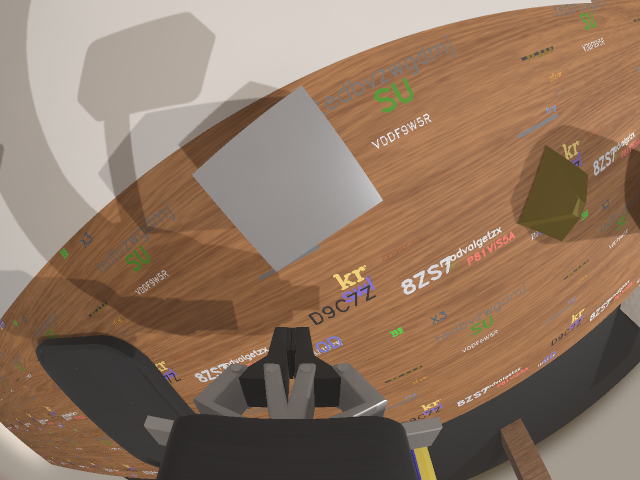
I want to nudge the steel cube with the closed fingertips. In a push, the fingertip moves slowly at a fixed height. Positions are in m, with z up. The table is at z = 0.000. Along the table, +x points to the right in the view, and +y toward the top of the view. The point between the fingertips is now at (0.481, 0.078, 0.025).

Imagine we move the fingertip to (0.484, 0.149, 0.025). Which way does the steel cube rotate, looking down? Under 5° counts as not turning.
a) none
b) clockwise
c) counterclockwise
b

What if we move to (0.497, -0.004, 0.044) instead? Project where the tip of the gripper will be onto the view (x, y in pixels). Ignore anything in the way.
(324, 442)

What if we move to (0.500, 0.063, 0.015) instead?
(328, 348)
